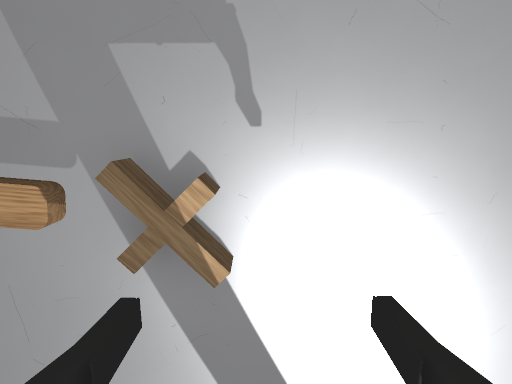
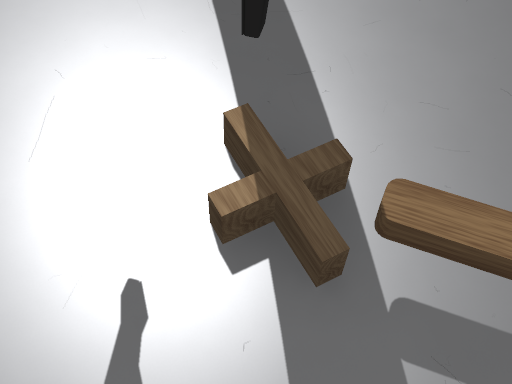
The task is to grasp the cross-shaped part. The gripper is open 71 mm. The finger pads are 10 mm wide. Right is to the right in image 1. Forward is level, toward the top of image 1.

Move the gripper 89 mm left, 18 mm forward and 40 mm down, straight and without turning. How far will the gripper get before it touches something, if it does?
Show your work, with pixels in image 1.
Path of the gripper's tip: (256, 311) to (47, 219)
Height above the table: 113 mm to 73 mm
Nothing is in the way.
Answer: All the way

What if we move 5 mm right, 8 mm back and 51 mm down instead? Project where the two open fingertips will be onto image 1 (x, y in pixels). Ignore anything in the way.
(192, 264) and (338, 263)

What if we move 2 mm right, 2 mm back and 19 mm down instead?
(165, 286) and (355, 285)

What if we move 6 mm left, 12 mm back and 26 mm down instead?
(152, 301) and (328, 300)

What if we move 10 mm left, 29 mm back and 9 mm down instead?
(127, 372) and (326, 371)

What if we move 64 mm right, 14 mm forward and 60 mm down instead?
(312, 216) and (454, 215)

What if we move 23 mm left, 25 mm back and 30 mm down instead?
(117, 322) and (284, 321)

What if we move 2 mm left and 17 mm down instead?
(153, 285) and (348, 283)

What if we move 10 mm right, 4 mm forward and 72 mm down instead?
(209, 228) and (338, 227)
